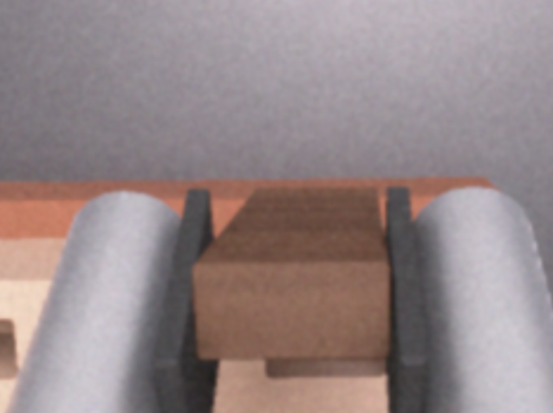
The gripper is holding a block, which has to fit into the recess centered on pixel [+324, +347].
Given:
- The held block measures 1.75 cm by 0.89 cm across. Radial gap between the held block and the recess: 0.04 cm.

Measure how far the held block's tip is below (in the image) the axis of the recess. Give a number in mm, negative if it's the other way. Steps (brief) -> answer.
Tip at [316, 218], recess at [324, 347]
Gap along the axis ≈ 4.0 mm
Pushed straight in, it lands at [317, 214]
Its miss has a component of 132.6 px up in the image
Scale that way ≈ 6.6 px/mm
Offset = 132.6 / 6.6 = 20.1 mm
So: -20.1
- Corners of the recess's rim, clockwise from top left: [262, 316], [385, 315], [385, 377], [264, 378]
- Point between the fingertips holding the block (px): [300, 261]
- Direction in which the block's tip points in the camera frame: [0.03, -0.24, 0.97]
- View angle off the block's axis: 9 degrees
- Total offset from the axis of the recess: 20.1 mm
